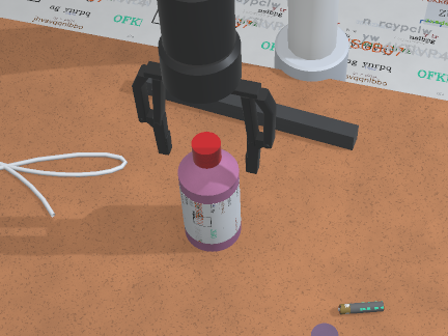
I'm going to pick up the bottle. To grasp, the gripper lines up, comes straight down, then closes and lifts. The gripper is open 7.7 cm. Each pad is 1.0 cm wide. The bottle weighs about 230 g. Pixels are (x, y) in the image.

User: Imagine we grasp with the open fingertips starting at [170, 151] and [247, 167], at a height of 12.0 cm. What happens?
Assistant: It's held firmly, and lifts cleanly.
